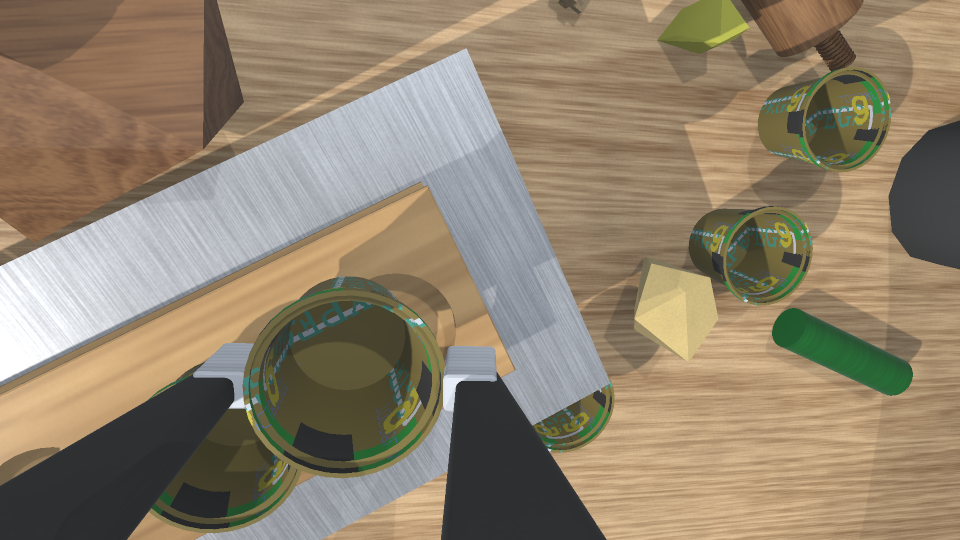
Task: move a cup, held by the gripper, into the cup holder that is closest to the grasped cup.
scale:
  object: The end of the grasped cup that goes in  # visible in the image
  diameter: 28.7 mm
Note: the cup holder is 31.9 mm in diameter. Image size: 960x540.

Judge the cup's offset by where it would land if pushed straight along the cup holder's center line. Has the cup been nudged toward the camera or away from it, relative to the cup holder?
Toward it
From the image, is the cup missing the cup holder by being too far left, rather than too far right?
Yes
